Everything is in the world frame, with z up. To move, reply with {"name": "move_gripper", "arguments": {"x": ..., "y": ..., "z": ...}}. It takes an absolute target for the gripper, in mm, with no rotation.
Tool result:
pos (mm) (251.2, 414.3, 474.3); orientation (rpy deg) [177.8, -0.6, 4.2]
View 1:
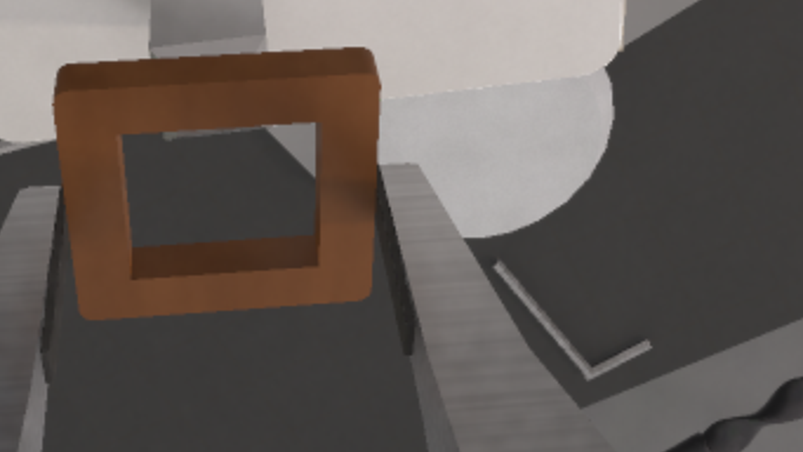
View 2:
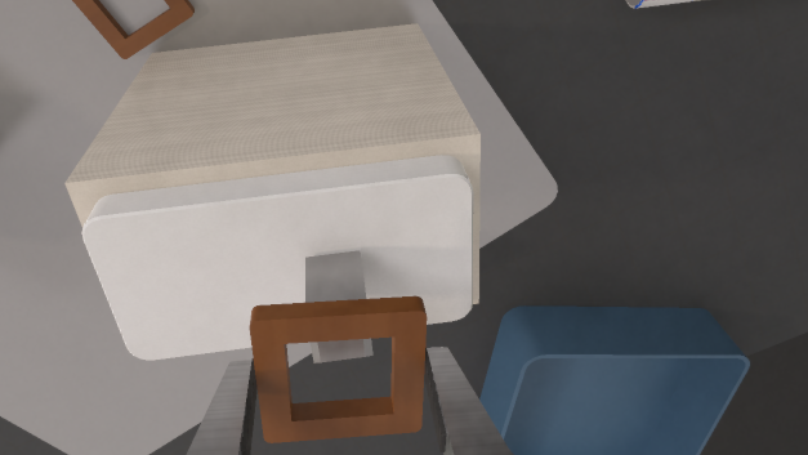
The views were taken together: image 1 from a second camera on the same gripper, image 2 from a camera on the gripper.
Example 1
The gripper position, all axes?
(251.2, 414.3, 474.3)
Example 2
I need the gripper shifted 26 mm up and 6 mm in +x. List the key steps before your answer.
Now at (251.2, 414.3, 474.3)
Move by (6.0, 0.0, 26.0)
x: 251.2 + 6.0 = 257.2
y: 414.3 + 0.0 = 414.3
z: 474.3 + 26.0 = 500.3
Final answer: {"name": "move_gripper", "arguments": {"x": 257.2, "y": 414.3, "z": 500.3}}
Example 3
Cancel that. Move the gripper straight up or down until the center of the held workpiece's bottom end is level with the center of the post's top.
{"name": "move_gripper", "arguments": {"x": 251.2, "y": 414.3, "z": 464.5}}
